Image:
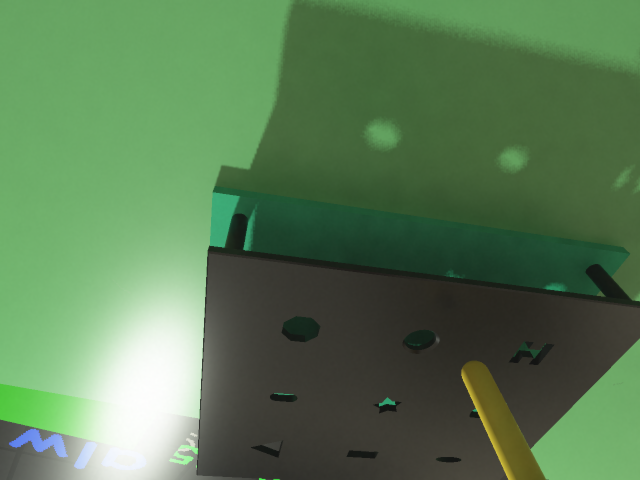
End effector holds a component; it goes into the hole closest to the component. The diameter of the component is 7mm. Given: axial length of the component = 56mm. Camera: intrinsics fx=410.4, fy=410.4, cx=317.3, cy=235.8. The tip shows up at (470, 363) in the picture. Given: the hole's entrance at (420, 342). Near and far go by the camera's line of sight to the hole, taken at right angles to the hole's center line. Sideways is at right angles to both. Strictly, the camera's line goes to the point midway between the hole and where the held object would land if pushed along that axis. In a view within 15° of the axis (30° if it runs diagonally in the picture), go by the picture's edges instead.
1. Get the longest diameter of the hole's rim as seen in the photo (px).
32 px
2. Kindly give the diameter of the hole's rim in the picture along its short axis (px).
20 px
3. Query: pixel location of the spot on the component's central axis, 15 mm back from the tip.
(495, 415)
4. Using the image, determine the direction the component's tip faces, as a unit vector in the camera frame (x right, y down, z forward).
[-0.11, -0.58, 0.80]
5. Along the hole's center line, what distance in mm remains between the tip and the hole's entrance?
10.5 mm
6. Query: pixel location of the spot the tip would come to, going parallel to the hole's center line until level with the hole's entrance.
(457, 332)
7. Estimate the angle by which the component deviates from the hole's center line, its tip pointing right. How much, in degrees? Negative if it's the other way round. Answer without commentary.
-4
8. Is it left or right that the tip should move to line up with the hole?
Left
